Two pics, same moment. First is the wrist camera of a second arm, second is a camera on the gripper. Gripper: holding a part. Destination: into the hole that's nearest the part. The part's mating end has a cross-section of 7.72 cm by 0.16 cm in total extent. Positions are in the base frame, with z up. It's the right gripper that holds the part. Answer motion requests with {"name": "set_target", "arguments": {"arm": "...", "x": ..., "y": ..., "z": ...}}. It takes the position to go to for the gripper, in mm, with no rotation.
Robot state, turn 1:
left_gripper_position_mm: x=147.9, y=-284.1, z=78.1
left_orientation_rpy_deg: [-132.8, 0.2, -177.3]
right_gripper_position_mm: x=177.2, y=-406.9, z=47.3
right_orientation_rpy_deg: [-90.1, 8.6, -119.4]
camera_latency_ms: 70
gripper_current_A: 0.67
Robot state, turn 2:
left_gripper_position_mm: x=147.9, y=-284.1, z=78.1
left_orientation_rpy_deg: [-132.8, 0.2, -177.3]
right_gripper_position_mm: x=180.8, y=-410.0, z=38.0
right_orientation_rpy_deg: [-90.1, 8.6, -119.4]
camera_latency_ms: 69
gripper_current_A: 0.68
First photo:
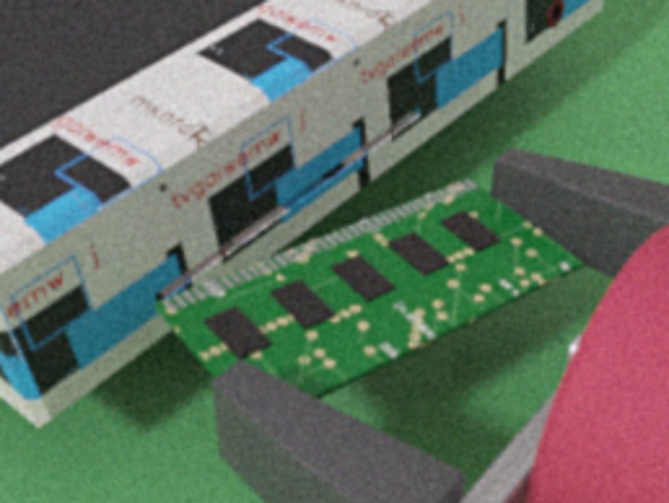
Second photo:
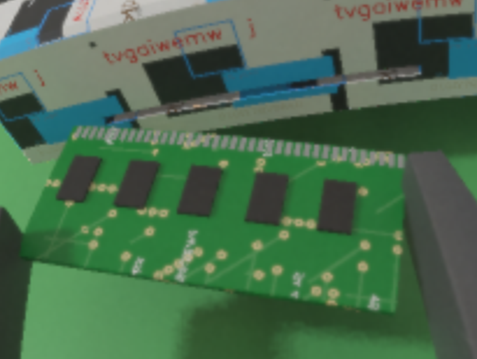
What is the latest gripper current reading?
0.68 A
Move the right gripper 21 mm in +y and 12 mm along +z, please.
{"name": "set_target", "arguments": {"arm": "right", "x": 180.8, "y": -389.0, "z": 50.0}}
